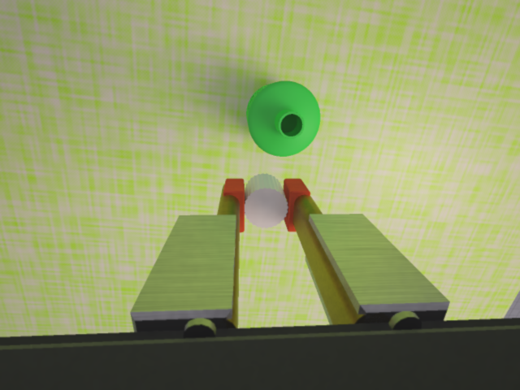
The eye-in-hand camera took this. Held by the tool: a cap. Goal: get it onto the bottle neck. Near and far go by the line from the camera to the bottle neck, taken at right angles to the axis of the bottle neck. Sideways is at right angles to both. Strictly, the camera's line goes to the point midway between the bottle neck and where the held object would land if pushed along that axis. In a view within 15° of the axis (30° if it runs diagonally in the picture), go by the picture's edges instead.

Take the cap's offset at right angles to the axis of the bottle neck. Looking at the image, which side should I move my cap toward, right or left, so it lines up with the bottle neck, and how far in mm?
Right, 26 mm
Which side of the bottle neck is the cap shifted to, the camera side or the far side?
The far side, 21 mm.
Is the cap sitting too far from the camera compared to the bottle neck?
Yes
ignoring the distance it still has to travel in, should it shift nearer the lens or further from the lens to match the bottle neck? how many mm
nearer the lens, 21 mm
